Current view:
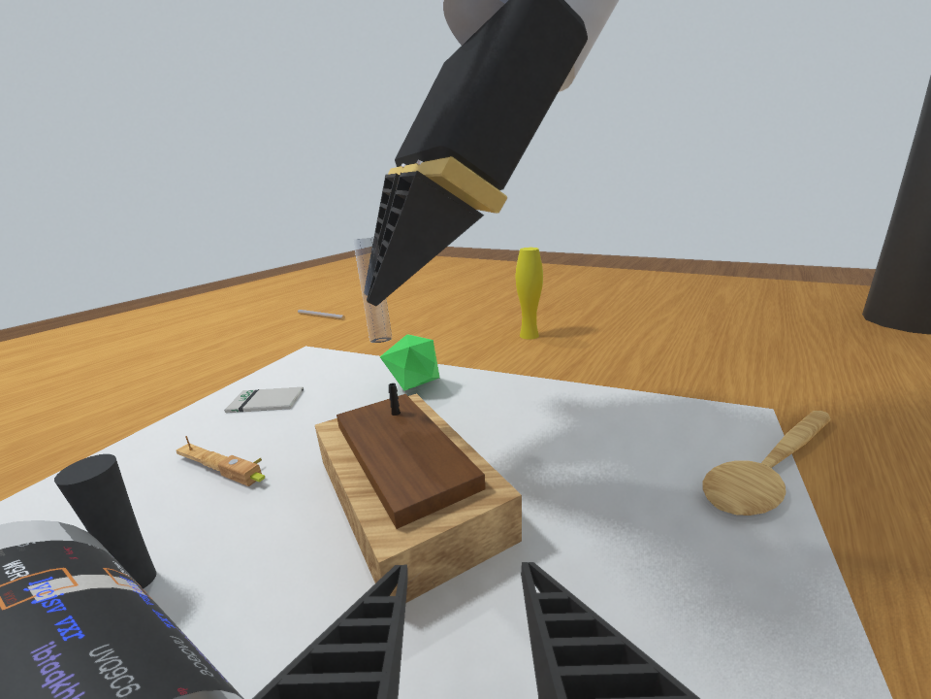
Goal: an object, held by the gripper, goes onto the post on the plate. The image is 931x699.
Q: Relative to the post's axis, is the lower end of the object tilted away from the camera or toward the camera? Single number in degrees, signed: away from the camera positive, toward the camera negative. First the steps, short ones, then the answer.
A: Lower end at (381, 340)
30 mm back along its center line: (370, 272)
If it were straight, that would be at (371, 273)
The difference has a component of 1.8 px away from the camera
At about 0.47 px/mm, that's 1.8 / 0.47 = 3.8 mm
Its top leans asin(3.8 / 30) = 7° that way, so its lower end points toward the camera
Final answer: -7
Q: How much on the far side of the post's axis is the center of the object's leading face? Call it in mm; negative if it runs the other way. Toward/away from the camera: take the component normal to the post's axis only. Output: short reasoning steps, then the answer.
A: Lower end at (381, 340), post at (392, 384)
Gap along the axis ≈ 22.0 mm
Pushed straight on, it lands at (387, 384)
Its miss has a component of 1.3 px away from the camera
Scale that way ≈ 0.94 px/mm
Offset = 1.3 / 0.94 = 1.4 mm
Final answer: 1.4
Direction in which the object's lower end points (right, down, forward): [0.10, 0.96, 0.27]
